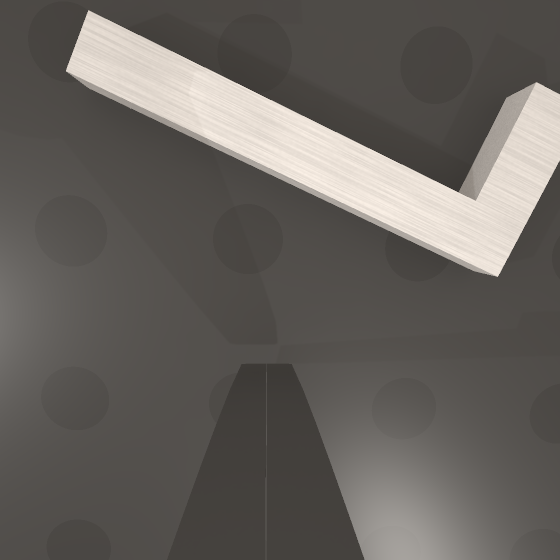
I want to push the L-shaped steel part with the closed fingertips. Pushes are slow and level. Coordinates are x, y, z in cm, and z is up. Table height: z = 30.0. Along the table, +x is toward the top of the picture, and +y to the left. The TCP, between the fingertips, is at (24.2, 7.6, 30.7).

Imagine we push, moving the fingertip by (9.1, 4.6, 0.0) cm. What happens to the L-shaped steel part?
It slides, and turns clockwise by about 10° (seen from above).

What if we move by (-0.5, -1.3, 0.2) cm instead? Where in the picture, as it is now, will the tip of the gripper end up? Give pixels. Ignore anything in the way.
(309, 386)
